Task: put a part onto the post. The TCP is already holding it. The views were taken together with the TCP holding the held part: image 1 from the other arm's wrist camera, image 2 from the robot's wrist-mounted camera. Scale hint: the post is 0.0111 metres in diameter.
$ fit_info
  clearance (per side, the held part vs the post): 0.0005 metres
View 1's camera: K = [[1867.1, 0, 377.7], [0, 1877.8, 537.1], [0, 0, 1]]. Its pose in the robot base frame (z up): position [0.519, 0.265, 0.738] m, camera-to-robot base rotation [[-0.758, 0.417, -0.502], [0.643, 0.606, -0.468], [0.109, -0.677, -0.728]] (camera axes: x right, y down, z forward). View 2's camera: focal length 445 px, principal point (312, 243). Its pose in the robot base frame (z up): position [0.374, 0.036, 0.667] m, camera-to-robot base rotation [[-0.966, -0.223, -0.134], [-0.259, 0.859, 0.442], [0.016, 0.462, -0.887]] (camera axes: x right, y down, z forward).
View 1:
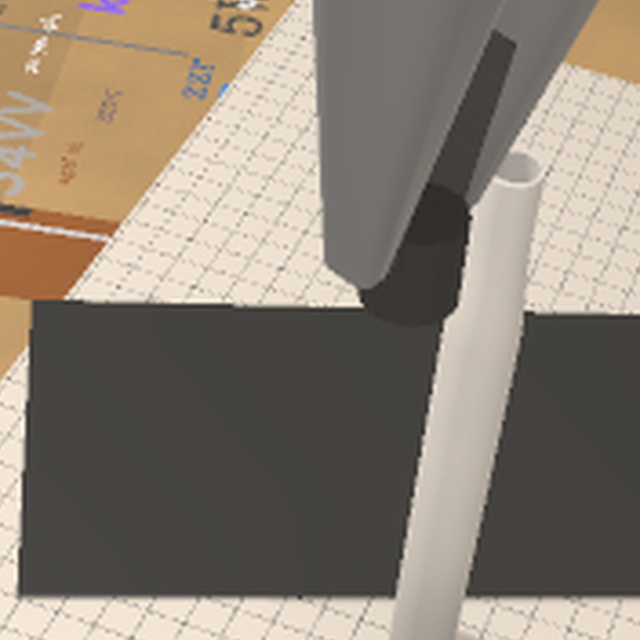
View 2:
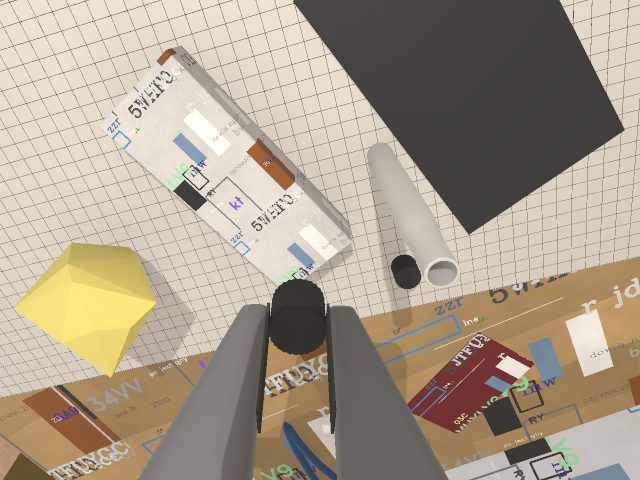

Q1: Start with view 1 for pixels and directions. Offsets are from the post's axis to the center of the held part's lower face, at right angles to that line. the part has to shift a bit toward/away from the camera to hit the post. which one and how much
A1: away, 42.5 mm

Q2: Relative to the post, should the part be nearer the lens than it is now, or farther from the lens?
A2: Farther

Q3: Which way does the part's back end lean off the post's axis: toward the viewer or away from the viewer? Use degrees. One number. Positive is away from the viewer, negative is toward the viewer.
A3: +0.7
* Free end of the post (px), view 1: (514, 166)
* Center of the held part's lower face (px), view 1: (408, 293)
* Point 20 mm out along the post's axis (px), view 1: (534, 65)
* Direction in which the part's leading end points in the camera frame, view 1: [-0.09, 0.69, 0.72]
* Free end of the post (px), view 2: (442, 273)
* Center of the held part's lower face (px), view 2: (298, 300)
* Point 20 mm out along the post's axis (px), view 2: (463, 313)
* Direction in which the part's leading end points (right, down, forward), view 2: [-0.02, -0.44, 0.90]
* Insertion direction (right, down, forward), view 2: [-0.02, -0.46, 0.89]
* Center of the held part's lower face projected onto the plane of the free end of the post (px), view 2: (298, 294)
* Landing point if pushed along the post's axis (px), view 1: (405, 311)
